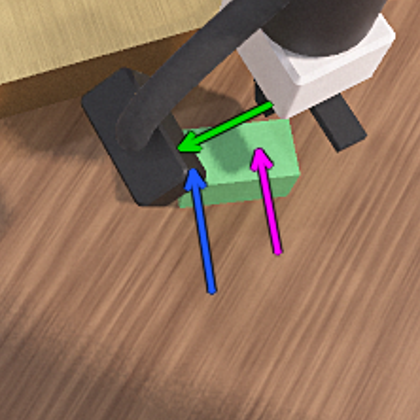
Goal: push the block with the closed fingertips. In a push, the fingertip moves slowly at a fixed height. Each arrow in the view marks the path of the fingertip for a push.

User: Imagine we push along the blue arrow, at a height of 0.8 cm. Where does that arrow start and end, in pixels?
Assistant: From [212, 290] to [192, 172]

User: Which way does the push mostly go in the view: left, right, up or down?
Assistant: up

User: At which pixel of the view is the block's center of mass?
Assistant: [233, 164]

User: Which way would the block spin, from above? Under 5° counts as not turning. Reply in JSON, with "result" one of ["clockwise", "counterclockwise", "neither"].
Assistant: {"result": "clockwise"}
